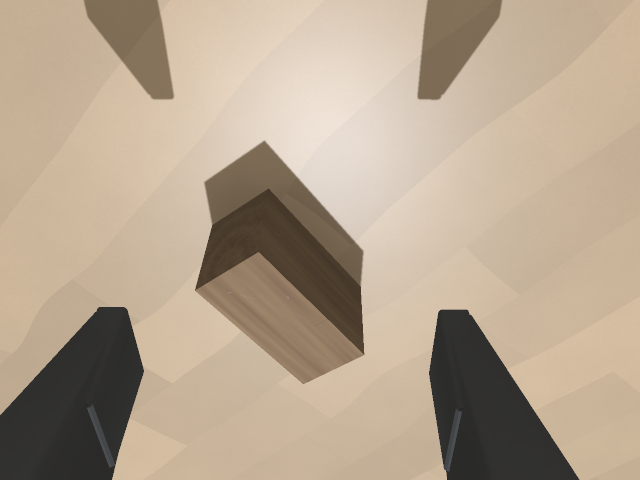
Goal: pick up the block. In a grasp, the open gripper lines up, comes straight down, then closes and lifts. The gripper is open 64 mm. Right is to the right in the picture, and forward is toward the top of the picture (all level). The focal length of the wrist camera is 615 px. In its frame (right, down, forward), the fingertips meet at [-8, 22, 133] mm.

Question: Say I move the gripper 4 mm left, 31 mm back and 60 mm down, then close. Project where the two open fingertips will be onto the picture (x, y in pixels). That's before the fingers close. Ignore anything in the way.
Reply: [189, 268] and [386, 269]

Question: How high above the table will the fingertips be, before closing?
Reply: 6 mm

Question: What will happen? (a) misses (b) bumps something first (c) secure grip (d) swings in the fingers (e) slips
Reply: c

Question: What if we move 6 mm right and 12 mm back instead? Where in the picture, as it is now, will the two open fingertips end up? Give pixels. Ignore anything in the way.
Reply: [173, 376] and [454, 379]

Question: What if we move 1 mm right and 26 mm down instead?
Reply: [167, 264] and [423, 265]
